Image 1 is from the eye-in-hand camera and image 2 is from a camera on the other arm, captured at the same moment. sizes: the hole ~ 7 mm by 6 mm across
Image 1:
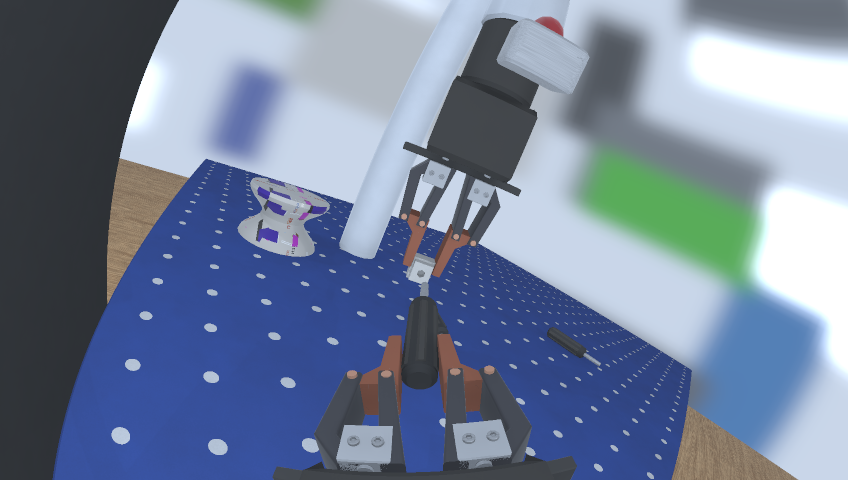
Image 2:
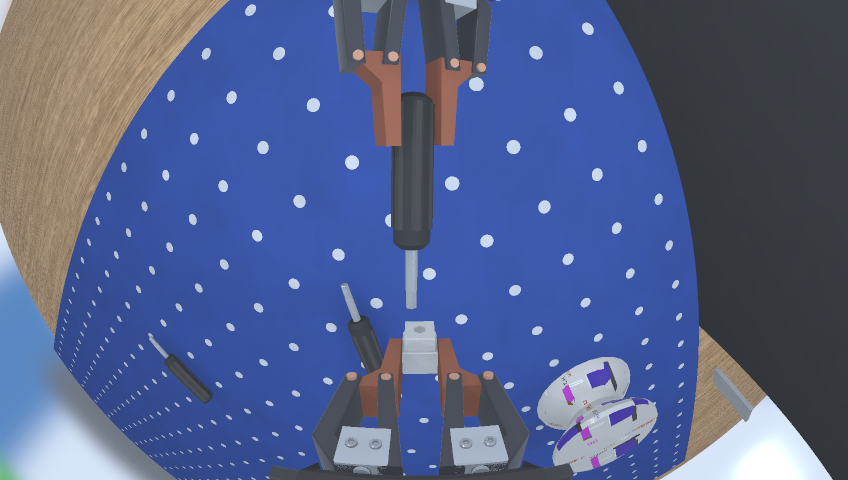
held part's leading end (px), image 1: (424, 284)
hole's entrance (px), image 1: (420, 273)
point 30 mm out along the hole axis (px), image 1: (421, 286)
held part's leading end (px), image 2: (411, 307)
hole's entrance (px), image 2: (419, 329)
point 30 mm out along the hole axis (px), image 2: (419, 279)
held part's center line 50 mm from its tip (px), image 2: (411, 212)
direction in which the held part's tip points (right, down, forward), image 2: [-0.02, 0.98, 0.21]
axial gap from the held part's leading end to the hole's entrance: 11.7 mm
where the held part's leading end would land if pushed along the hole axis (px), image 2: (411, 325)
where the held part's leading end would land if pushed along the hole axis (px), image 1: (424, 279)
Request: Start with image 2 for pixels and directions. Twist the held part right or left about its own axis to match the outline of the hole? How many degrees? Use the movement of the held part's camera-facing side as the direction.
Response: Unclear from this view: probably between 25 degrees left and 8 degrees right. A closer look or another angle would help.
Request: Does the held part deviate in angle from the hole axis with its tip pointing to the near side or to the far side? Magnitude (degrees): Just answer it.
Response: near side, 7 degrees
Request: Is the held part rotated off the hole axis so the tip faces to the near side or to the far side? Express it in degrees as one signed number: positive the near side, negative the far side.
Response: 7
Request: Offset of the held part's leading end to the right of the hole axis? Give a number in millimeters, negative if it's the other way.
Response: -4.4
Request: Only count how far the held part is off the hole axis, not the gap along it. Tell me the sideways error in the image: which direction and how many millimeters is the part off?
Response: Left, 4.4 mm
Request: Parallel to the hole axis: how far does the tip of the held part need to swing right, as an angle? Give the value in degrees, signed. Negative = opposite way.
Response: 1
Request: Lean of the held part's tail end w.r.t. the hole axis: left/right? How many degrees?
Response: right, 1 degree
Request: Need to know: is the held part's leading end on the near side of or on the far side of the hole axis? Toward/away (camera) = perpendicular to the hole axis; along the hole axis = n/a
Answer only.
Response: far side
